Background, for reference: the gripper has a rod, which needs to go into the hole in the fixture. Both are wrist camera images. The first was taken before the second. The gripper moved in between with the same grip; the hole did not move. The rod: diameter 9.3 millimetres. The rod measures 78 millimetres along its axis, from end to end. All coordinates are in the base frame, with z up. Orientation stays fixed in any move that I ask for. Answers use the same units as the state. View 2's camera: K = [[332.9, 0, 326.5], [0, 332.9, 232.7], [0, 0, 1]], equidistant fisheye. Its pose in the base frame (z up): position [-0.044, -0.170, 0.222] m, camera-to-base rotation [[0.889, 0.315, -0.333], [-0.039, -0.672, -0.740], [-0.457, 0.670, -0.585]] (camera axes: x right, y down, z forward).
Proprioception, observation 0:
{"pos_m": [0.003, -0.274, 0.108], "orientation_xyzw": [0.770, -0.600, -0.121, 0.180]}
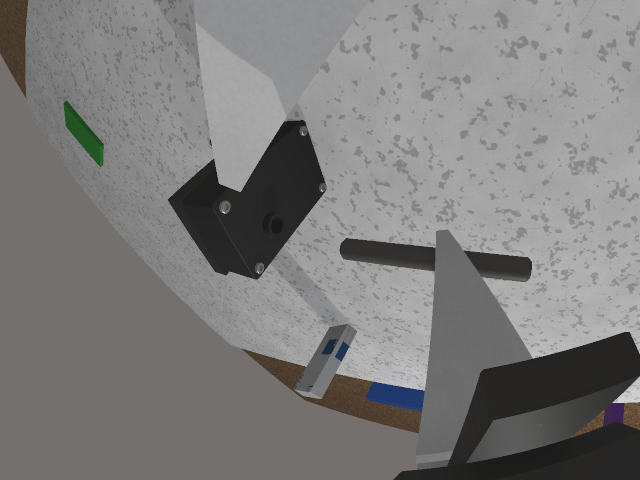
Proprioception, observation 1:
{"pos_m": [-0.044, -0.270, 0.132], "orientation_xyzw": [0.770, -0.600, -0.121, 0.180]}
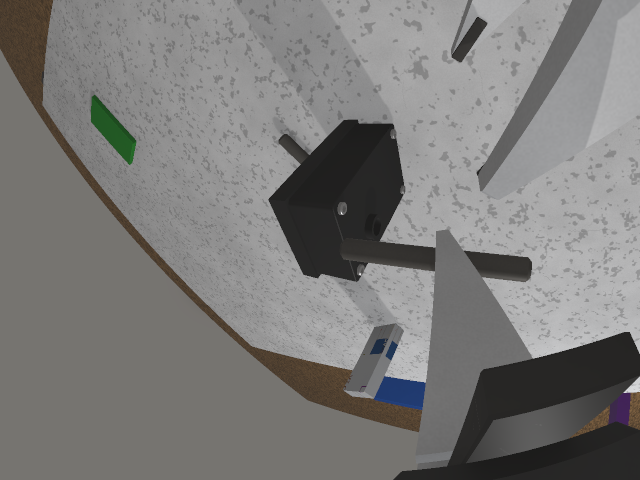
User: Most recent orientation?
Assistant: [0.770, -0.600, -0.121, 0.180]
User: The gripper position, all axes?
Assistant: [-0.044, -0.270, 0.132]
